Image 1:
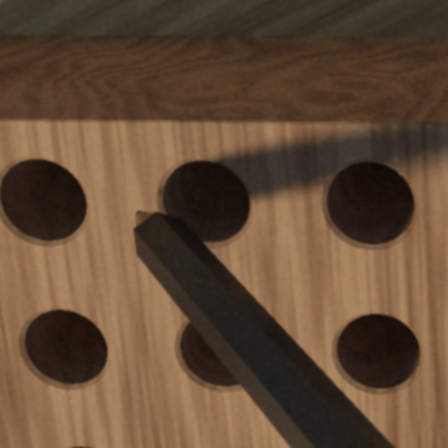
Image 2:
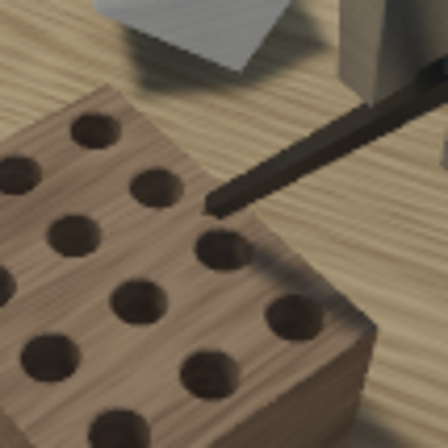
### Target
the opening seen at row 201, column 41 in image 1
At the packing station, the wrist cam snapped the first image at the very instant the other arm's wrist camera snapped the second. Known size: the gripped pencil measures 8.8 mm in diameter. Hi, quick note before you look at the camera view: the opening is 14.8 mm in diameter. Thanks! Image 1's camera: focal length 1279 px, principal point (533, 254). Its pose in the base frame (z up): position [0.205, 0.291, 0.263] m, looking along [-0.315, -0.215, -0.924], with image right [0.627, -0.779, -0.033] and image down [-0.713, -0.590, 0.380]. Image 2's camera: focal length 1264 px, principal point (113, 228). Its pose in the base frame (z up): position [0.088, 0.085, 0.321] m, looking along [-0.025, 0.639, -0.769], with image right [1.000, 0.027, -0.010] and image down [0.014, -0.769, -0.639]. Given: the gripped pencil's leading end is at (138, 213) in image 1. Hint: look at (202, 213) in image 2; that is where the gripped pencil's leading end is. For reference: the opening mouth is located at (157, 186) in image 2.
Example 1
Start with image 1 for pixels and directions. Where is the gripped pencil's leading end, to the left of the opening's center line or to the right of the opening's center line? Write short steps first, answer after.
Leading end at (138, 213), opening at (41, 201)
Gap along the axis ≈ 5.5 mm
Pushed straight in, it lands at (148, 201)
Its miss has a component of 107.5 px right
Scale that way ≈ 5.88 px/mm
Offset = 107.5 / 5.88 = 18.3 mm
=> Right
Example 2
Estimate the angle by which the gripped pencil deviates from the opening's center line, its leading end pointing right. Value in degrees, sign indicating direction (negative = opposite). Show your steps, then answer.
Leading end at (138, 213)
50 mm back along its center line: (241, 332)
If it were straight, that would be at (14, 349)
The difference has a component of 206.5 px right
At about 7.57 px/mm, that's 206.5 / 7.57 = 27.3 mm
Its tail end leans asin(27.3 / 50) = 33° that way, so its leading end points left
=> -33
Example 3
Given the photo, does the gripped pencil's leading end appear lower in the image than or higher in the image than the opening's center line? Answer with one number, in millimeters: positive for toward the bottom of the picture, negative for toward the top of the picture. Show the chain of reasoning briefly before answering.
Leading end at (138, 213), opening at (41, 201)
Gap along the axis ≈ 5.5 mm
Pushed straight in, it lands at (148, 201)
Its miss has a component of 1.4 px toward the top of the picture
Scale that way ≈ 5.62 px/mm
Offset = 1.4 / 5.62 = 0.2 mm
=> -0.2
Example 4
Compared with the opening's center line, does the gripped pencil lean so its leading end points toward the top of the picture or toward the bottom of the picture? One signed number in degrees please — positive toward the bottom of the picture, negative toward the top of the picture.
-1
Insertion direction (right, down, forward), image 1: [0.03, -0.38, 0.92]
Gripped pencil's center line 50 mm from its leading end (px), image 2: (284, 168)
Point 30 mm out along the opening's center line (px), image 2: (159, 109)
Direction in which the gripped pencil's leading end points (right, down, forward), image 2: [-0.30, 0.19, 0.93]
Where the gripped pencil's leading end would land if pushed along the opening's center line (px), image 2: (201, 226)
